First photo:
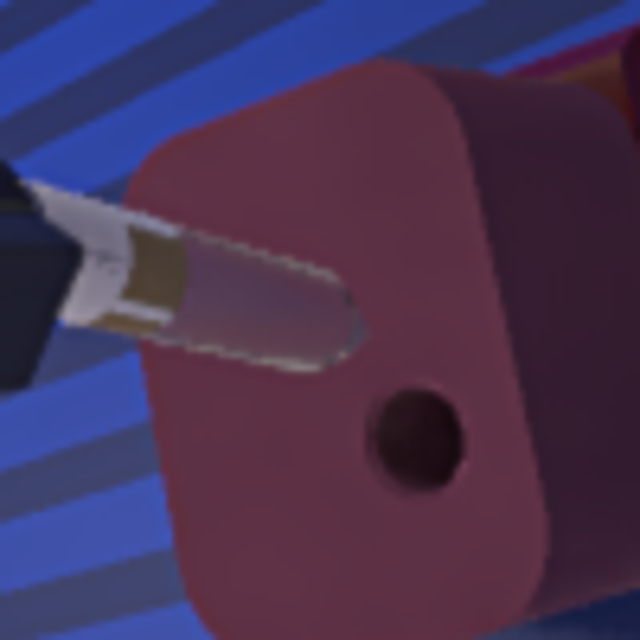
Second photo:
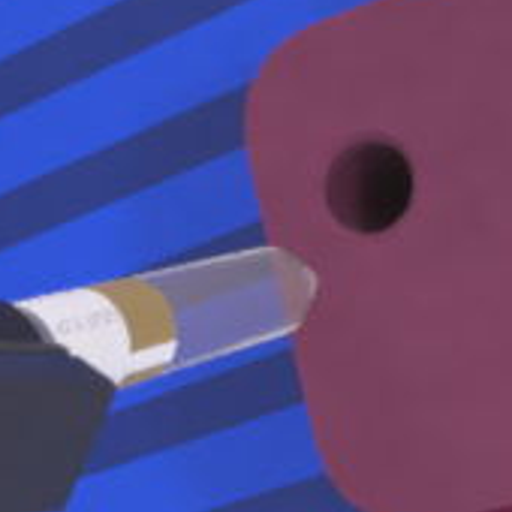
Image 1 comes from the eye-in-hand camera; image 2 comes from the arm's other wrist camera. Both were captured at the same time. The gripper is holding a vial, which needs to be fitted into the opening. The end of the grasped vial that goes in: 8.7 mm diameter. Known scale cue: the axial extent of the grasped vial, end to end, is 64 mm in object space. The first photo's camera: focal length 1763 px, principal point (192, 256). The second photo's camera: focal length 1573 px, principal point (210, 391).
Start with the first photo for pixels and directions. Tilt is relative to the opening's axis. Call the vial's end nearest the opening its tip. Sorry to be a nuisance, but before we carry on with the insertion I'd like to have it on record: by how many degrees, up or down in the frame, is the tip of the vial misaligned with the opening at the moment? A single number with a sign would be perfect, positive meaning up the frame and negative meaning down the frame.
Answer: -9°

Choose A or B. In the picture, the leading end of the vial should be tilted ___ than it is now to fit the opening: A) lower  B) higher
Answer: B

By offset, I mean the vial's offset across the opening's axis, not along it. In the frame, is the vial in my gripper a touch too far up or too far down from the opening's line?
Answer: up

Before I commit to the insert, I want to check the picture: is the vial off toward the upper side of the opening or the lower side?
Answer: It's off toward the upper side in the picture.

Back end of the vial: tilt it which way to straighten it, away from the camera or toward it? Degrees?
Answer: Away from the camera, 7°

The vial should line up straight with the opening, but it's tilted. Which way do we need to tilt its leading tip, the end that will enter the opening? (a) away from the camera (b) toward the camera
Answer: b

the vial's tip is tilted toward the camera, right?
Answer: no

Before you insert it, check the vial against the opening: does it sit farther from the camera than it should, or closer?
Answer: Closer
